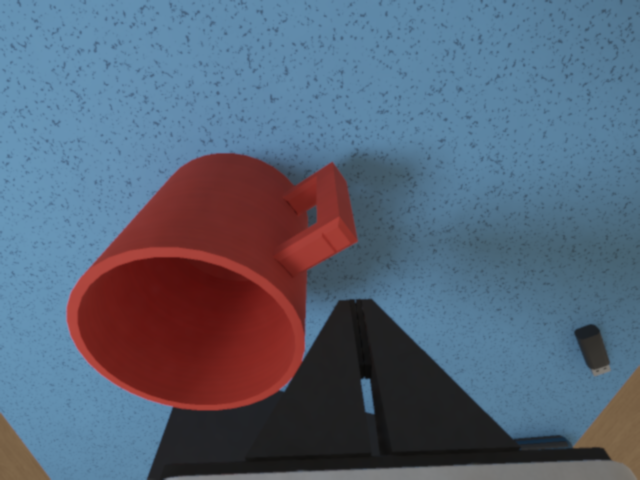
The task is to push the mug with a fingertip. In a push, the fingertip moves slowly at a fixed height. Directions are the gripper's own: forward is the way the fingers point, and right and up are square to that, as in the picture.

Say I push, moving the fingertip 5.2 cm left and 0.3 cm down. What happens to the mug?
It slides along with almost no turn.

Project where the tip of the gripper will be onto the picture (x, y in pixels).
(218, 318)

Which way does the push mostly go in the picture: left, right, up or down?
left

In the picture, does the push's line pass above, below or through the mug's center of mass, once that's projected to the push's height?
Through it
